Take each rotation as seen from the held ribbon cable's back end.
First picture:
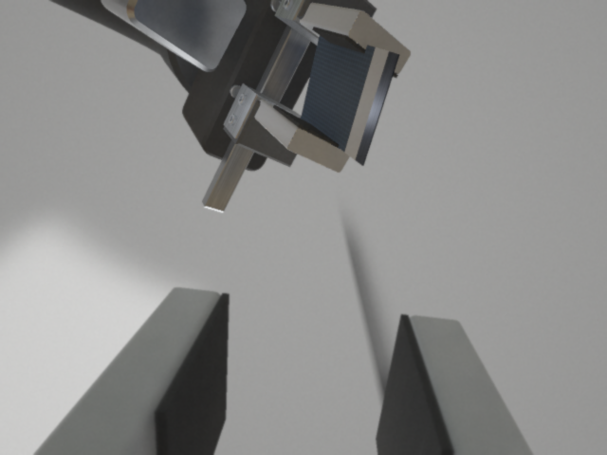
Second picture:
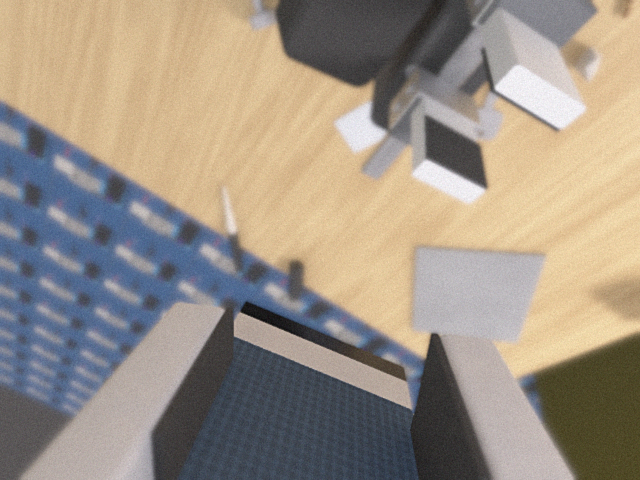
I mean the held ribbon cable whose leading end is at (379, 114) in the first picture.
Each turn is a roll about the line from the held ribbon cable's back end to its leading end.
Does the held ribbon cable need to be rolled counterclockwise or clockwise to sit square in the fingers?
counterclockwise
